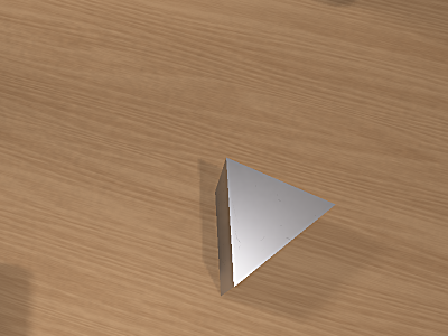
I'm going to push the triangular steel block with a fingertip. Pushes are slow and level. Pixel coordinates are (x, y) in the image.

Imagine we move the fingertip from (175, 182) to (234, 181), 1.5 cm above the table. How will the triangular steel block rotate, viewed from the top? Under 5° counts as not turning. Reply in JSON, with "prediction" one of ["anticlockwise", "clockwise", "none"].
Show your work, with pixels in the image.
In the image, it goes mostly right.
The center of mass is at (254, 227). Projected to the push's height, it's at (251, 231).
The push's line passes above the center of mass.
Pushing right, above the center of mass, turns it clockwise.
Answer: {"prediction": "clockwise"}
